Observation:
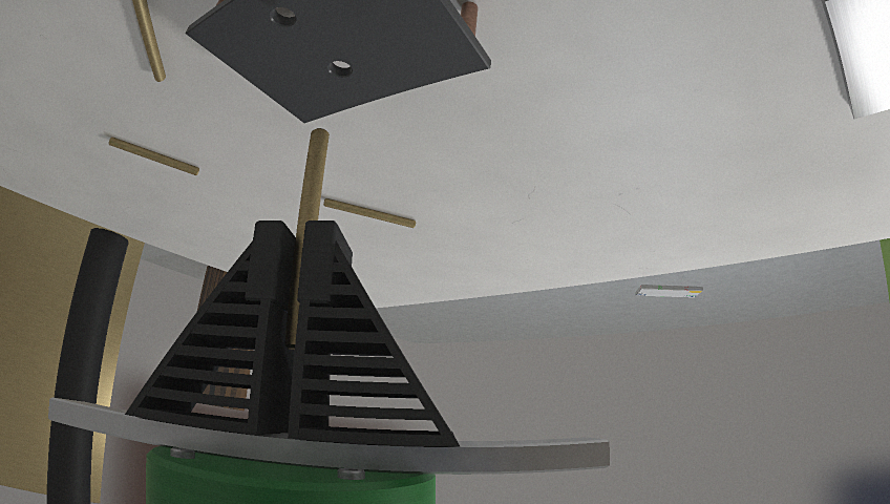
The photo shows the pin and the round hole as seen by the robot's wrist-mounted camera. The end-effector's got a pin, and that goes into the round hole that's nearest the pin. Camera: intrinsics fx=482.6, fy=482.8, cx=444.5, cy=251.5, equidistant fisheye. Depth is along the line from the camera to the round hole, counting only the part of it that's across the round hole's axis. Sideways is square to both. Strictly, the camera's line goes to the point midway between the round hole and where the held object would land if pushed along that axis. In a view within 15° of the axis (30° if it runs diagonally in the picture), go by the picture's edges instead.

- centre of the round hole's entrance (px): (340, 69)
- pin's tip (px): (320, 131)
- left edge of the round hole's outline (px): (328, 66)
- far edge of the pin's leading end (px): (319, 135)
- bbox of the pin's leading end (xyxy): [314, 128, 326, 135]
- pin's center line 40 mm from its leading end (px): (301, 278)
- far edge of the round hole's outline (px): (338, 76)
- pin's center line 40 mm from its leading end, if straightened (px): (286, 277)
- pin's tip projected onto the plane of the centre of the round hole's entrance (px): (339, 65)

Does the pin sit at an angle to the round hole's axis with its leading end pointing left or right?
left

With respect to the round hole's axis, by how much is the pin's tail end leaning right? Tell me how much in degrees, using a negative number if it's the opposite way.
5

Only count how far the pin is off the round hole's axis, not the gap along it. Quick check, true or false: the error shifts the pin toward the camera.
True
